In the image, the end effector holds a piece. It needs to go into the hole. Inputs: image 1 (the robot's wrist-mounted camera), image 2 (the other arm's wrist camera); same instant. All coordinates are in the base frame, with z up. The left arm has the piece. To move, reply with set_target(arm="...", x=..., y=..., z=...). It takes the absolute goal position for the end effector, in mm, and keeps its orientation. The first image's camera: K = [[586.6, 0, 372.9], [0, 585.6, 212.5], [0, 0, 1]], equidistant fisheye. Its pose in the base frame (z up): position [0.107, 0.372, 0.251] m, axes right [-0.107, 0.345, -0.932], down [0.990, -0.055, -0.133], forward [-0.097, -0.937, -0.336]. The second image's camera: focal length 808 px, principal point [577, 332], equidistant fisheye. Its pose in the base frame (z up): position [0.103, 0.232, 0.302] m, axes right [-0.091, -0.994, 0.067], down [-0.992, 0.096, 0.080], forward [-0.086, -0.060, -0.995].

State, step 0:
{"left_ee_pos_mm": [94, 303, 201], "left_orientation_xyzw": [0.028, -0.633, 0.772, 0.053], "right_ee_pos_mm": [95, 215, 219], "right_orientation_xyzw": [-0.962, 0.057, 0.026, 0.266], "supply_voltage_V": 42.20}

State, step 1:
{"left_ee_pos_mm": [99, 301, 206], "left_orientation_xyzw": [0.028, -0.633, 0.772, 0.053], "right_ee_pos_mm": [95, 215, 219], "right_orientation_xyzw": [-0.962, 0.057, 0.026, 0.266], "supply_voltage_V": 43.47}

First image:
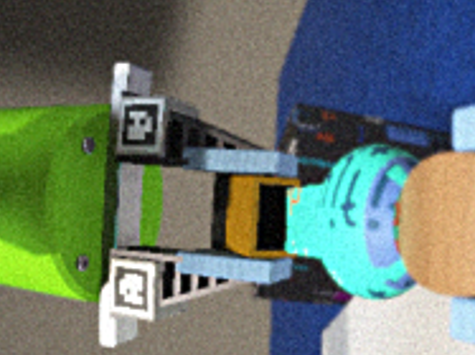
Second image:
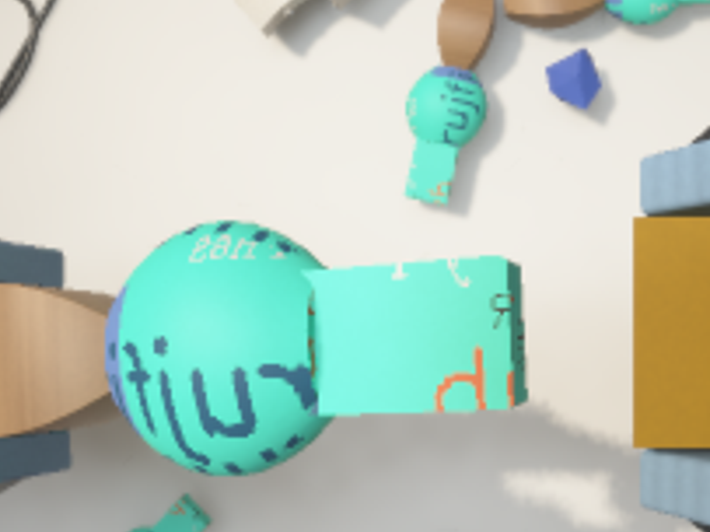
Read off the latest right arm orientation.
[-0.962, 0.057, 0.026, 0.266]

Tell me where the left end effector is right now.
[99, 301, 206]

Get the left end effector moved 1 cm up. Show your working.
Now at [99, 301, 206]
Move by [0, 0, 10]
x: 99 + 0 = 99
y: 301 + 0 = 301
z: 206 + 10 = 216
=> set_target(arm="left", x=99, y=301, z=216)
